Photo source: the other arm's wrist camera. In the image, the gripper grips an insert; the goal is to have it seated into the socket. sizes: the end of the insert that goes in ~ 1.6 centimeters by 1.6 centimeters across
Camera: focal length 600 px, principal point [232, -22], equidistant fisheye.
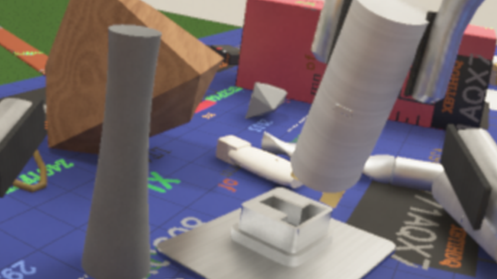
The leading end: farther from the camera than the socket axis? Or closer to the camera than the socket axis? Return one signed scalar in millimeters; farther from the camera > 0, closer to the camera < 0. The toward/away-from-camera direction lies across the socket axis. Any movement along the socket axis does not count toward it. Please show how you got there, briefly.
Leading end at [317, 183], socket at [288, 207]
Gap along the axis ≈ 13.1 mm
Pushed straight in, it lands at [310, 223]
Its miss has a component of 12.5 px closer to the camera
Scale that way ≈ 1.46 px/mm
Offset = 12.5 / 1.46 = 8.6 mm
Answer: -8.6
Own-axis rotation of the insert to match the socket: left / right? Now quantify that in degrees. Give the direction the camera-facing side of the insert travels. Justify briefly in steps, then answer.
Across its leading end, its midline runs from [294, 172] to [341, 195]
Matched to the socket, that would run from [297, 169] to [338, 198]
So it's rolled about 15° right
Answer: left, 15°
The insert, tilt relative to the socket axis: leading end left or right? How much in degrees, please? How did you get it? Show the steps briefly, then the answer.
Leading end at [317, 183]
50 mm back along its center line: [384, 27]
If it were straight, that would be at [346, 11]
The difference has a component of 38.3 px right
At about 3.8 px/mm, that's 38.3 / 3.8 = 10.1 mm
Its rear end leans asin(10.1 / 50) = 12° that way, so its leading end points left
Answer: left, 12°
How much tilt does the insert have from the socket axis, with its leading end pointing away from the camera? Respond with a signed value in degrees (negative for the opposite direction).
+10
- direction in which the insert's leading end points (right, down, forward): [-0.29, 0.92, 0.28]
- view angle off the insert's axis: 58°
